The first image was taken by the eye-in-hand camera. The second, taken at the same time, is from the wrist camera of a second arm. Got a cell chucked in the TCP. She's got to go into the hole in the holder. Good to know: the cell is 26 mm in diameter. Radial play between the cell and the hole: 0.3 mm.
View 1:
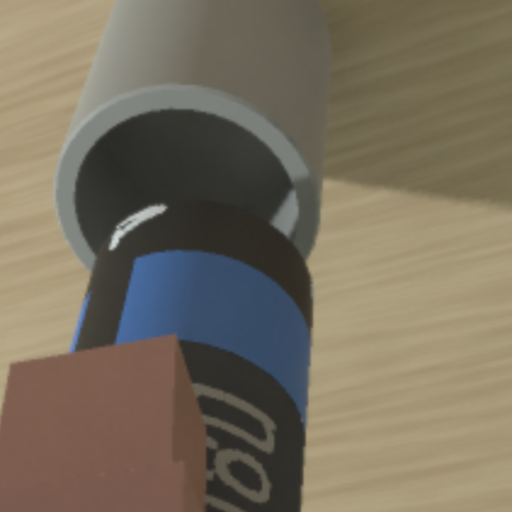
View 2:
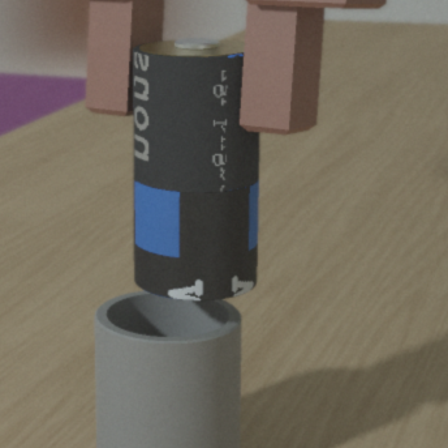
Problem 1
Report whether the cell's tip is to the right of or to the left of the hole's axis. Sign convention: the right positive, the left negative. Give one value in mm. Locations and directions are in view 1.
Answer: +3.7

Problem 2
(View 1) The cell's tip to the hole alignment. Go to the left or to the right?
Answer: left

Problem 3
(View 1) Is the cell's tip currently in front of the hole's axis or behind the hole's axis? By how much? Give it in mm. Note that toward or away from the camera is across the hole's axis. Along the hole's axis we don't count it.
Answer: 4.7 mm behind

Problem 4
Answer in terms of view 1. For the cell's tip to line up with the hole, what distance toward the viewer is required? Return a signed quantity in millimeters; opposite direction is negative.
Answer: +4.7
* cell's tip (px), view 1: (202,295)
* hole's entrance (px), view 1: (185,214)
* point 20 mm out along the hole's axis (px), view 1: (162,326)
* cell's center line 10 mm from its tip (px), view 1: (192,352)
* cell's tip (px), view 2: (195,280)
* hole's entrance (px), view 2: (167,313)
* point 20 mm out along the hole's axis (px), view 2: (167,224)
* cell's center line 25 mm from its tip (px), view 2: (195,166)
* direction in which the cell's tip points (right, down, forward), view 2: [0.02, 0.98, 0.22]
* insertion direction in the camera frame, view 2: [0.03, 0.97, 0.23]
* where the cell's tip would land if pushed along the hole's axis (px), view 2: (194,316)
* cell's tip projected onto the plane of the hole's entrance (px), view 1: (209,252)
